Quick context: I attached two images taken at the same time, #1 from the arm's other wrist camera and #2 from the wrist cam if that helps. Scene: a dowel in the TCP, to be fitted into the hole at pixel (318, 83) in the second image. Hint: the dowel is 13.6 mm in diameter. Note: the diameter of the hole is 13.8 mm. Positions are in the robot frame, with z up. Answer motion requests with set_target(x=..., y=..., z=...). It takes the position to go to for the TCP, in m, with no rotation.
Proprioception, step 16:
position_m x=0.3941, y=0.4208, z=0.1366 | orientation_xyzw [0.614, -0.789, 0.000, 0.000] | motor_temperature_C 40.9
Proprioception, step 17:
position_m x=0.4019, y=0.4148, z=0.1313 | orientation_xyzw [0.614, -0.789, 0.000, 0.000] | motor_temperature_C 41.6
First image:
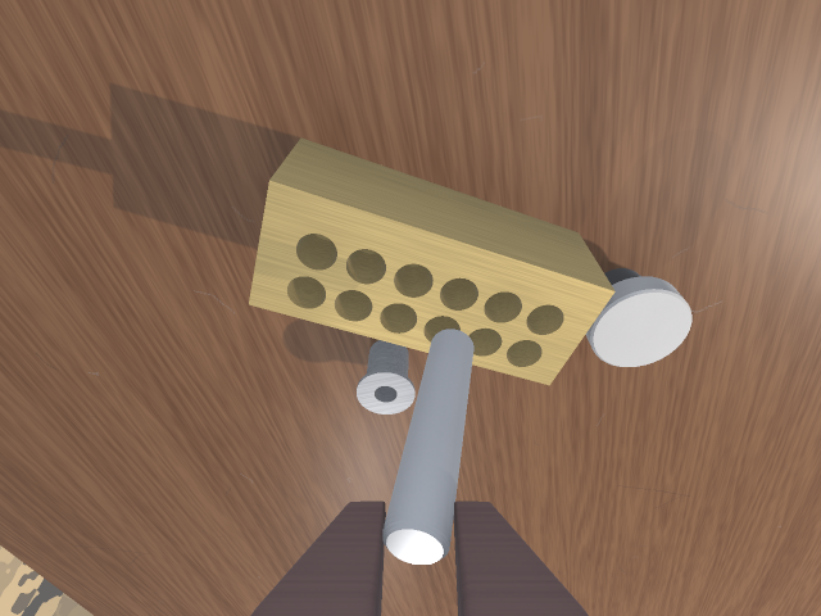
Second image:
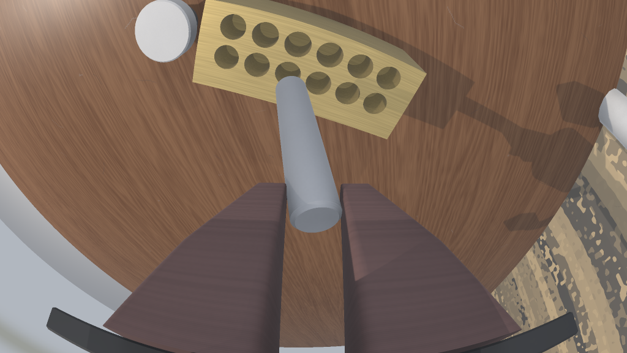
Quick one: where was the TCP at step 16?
x=0.3941, y=0.4208, z=0.1366
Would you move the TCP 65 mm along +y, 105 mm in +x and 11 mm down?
set_target(x=0.5069, y=0.4798, z=0.1203)
